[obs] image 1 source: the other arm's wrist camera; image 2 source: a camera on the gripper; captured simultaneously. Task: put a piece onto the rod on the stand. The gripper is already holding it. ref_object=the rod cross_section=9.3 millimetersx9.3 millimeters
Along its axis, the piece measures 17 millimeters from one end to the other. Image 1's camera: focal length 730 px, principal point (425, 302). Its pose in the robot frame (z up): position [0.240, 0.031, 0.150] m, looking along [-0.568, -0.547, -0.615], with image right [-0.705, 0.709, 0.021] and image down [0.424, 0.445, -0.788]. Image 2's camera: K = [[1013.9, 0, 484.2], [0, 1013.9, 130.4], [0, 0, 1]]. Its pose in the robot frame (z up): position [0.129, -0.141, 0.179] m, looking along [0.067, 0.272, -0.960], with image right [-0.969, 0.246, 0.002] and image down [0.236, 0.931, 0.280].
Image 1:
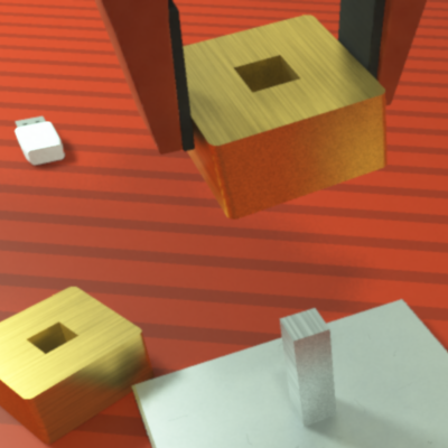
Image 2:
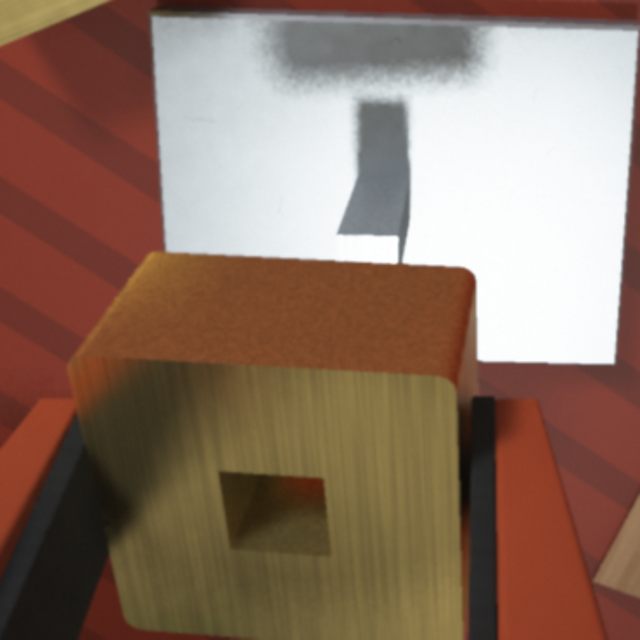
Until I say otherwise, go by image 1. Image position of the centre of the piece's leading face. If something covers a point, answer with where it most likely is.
(278, 146)
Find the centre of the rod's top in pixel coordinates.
(304, 324)
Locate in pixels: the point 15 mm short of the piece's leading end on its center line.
(268, 83)
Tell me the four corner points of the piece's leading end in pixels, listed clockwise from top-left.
(172, 128), (318, 84), (390, 166), (230, 222)
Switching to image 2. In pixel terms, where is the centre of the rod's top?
(366, 264)
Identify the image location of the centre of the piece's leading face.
(320, 392)
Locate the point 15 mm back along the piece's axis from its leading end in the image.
(282, 496)
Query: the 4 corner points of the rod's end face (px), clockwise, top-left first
(335, 235), (397, 237), (397, 293), (336, 292)
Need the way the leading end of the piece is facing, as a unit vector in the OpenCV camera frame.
[0.10, -0.43, 0.90]
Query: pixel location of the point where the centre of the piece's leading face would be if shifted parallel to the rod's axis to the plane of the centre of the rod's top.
(366, 235)
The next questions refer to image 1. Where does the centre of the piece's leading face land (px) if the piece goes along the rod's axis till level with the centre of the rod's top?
(297, 313)
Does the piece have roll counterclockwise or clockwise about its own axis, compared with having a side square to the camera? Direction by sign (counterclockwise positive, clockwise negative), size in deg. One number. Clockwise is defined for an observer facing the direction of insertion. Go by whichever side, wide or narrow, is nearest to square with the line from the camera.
+18
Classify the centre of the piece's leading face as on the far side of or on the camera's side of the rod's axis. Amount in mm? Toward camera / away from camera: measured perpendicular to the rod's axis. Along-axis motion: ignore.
far side, 5 mm
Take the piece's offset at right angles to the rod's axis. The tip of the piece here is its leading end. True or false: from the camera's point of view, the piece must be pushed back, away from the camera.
False
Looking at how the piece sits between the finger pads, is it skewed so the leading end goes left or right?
right
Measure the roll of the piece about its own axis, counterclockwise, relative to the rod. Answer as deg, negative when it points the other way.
+2
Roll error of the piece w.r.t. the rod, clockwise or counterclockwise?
counterclockwise
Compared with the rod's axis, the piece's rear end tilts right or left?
left
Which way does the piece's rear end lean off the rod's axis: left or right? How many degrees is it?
left, 2 degrees
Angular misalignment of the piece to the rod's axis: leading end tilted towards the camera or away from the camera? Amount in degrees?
away, 11 degrees
